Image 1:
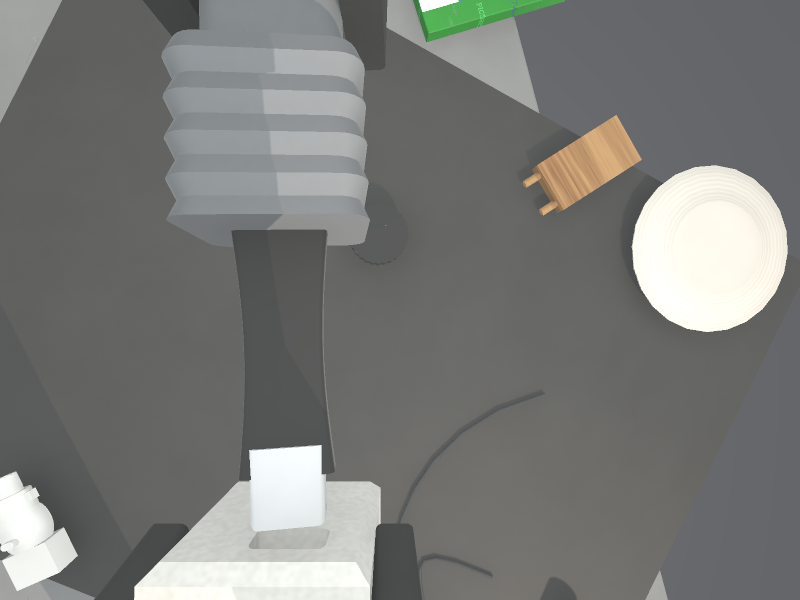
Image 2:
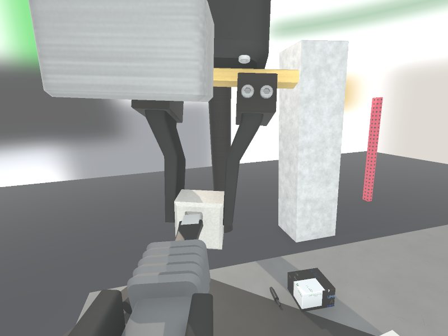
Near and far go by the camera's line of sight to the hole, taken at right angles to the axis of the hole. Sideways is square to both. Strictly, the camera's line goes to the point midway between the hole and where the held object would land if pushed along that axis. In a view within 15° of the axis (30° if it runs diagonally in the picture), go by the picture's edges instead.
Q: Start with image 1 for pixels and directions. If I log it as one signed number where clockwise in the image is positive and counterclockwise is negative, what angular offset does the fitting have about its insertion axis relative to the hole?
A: -7.0°

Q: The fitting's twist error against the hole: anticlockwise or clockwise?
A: The twist error is anticlockwise.

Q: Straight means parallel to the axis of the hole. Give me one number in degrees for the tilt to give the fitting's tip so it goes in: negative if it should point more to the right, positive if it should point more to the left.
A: +2.1°

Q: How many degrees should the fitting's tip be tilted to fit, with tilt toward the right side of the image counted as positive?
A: -2.1°

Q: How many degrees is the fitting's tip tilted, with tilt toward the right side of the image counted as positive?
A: 2.1°
